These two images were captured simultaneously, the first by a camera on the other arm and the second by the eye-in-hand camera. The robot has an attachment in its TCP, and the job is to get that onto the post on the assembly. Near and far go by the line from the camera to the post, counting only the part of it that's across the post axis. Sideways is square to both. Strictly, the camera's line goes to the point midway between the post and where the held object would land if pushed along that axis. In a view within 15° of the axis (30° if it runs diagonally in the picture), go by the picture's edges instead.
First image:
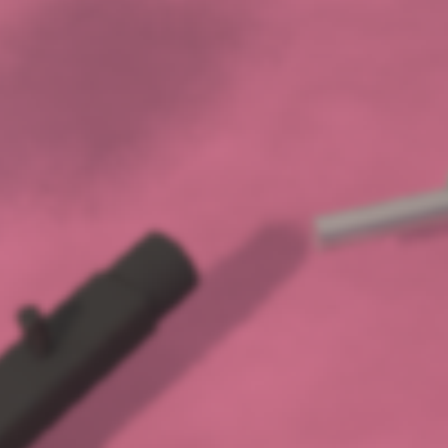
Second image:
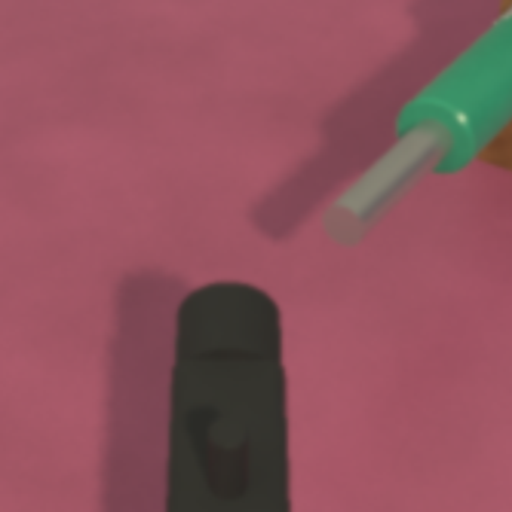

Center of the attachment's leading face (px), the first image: (172, 260)
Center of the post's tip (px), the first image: (315, 235)
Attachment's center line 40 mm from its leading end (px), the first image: (19, 396)
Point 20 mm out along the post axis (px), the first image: (213, 258)
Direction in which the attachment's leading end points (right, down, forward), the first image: [0.66, -0.65, 0.38]
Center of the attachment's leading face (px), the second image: (228, 317)
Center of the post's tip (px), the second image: (342, 225)
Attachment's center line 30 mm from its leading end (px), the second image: (228, 494)
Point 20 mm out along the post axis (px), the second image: (271, 295)
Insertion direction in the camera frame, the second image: [0.58, -0.48, 0.66]
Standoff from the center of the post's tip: 27.4 mm
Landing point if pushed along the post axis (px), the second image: (330, 220)
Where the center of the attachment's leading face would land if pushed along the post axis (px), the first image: (312, 228)

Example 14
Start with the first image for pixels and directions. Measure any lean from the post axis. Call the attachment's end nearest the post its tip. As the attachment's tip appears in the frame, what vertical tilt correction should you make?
Tip tilted down

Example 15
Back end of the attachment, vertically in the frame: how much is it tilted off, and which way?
26°, down

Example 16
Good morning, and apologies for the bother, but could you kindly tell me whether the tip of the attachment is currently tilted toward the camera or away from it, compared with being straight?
Away

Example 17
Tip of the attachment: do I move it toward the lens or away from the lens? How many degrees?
Toward the lens, 22°

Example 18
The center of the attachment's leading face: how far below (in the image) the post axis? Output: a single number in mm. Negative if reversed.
-1.5
